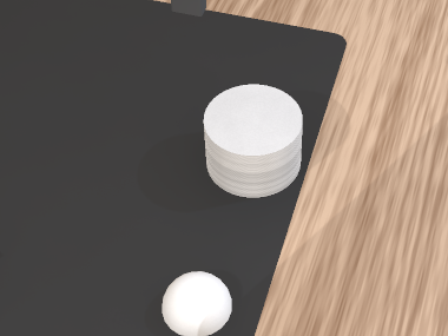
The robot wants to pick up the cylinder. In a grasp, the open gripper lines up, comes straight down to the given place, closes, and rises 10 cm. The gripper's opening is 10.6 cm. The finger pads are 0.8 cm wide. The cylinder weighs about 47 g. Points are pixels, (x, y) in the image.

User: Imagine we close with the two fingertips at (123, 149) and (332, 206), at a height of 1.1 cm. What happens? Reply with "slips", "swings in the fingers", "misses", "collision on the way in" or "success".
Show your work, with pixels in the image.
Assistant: Way in: clear.
The fingers overlap it by 1.9 cm from their tips.
They meet a corner or a slope.
That's too steep for friction to hold.
Answer: slips
